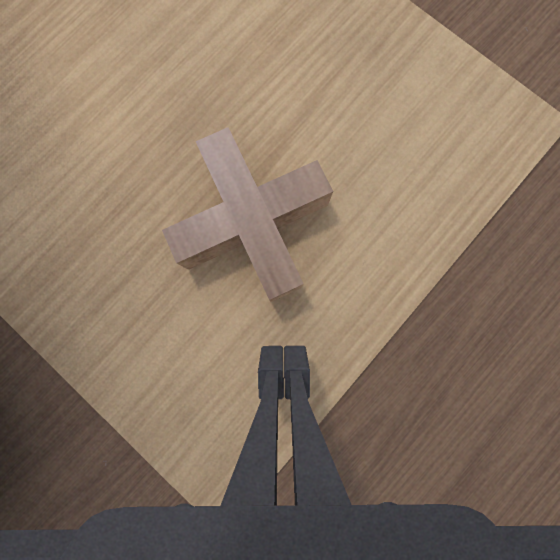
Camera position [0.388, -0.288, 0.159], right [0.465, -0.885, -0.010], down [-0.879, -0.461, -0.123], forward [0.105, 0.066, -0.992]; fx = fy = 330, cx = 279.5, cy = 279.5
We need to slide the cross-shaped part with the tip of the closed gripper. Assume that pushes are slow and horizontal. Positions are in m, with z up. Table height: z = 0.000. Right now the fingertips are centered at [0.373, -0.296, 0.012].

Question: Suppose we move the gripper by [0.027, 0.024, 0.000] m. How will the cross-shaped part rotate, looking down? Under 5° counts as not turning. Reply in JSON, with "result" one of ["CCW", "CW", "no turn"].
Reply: {"result": "no turn"}

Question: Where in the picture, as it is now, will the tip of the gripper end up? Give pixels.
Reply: [264, 279]

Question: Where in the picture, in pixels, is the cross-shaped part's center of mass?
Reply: [250, 217]

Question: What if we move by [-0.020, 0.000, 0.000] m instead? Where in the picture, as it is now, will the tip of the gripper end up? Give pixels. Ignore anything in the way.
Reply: [262, 401]

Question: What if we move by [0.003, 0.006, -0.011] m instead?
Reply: [275, 343]
